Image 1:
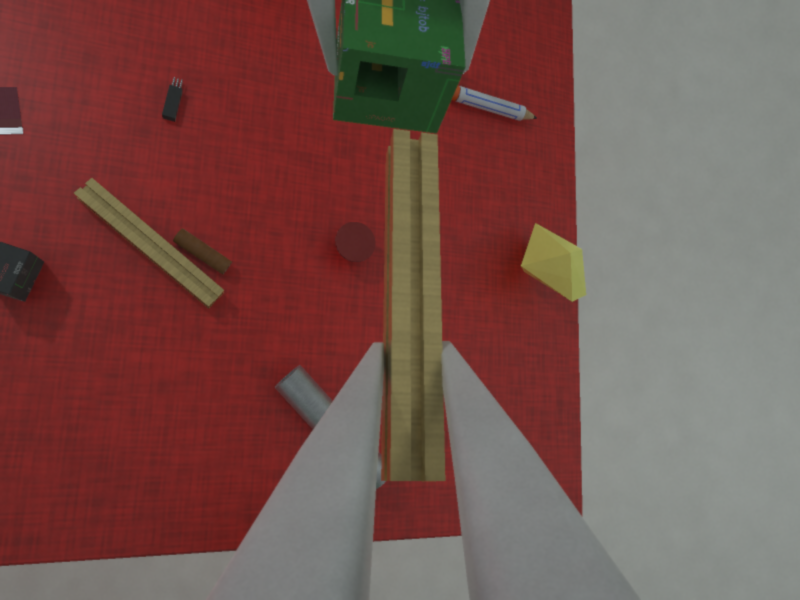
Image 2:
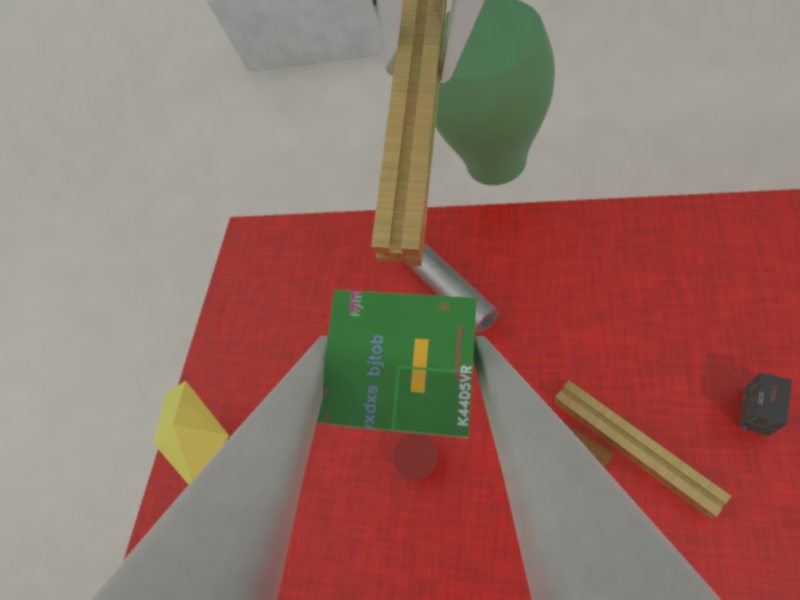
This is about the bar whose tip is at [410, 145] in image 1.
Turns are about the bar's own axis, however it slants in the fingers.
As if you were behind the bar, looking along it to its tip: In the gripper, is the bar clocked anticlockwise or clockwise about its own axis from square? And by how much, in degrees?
13 degrees clockwise

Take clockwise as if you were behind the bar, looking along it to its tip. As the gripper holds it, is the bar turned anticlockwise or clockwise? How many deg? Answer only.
13 degrees clockwise

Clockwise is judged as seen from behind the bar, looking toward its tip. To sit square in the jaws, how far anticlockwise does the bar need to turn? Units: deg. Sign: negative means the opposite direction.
13
